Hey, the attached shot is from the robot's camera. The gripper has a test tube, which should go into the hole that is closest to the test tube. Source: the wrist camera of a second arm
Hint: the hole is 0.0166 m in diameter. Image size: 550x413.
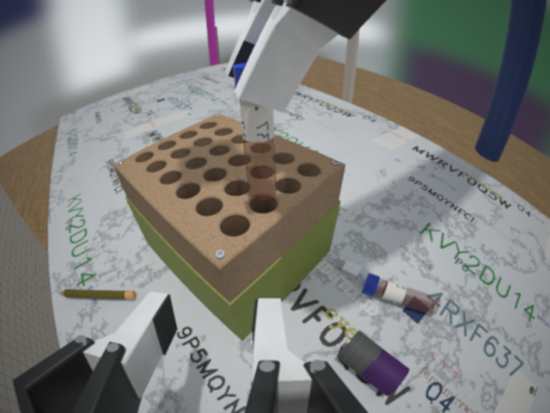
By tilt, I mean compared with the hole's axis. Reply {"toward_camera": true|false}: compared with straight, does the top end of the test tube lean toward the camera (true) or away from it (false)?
{"toward_camera": false}

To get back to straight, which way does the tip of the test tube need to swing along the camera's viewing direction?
Away from the camera
